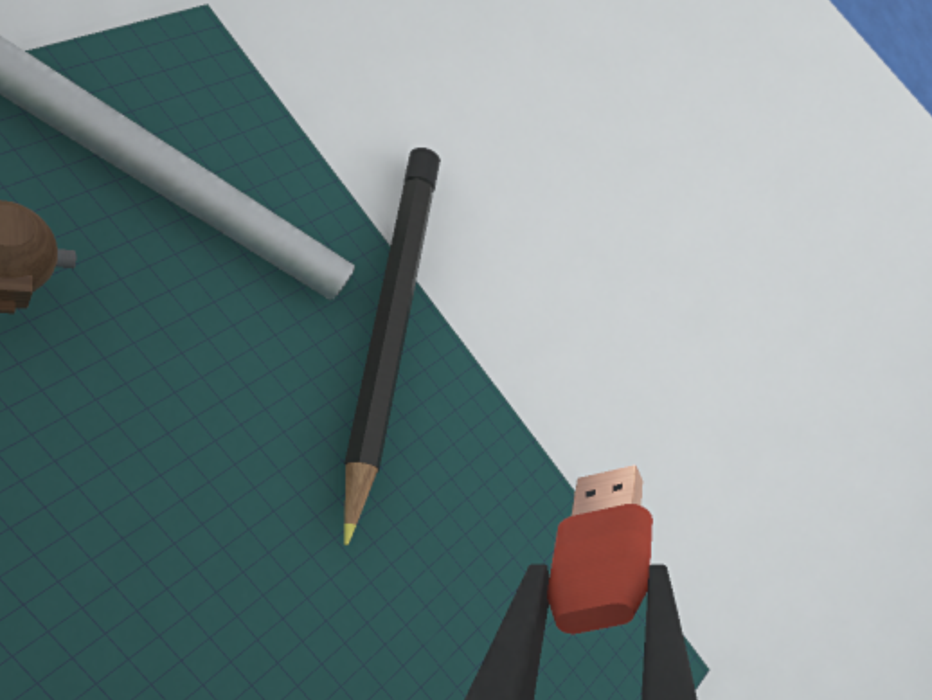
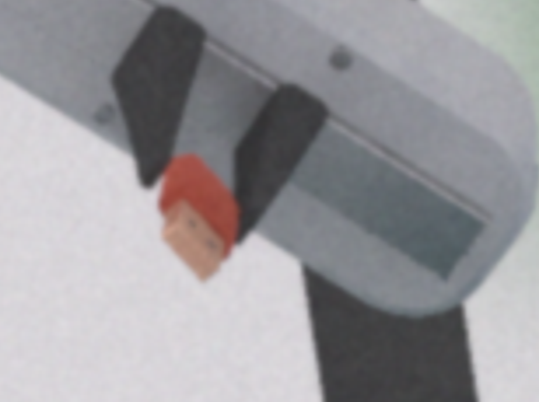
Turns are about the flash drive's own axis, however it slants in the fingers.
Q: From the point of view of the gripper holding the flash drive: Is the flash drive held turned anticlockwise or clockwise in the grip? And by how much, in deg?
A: Anticlockwise, 16°
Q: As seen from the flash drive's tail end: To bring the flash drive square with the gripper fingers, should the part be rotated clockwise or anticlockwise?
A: Clockwise
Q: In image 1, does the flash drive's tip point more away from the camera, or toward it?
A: Away
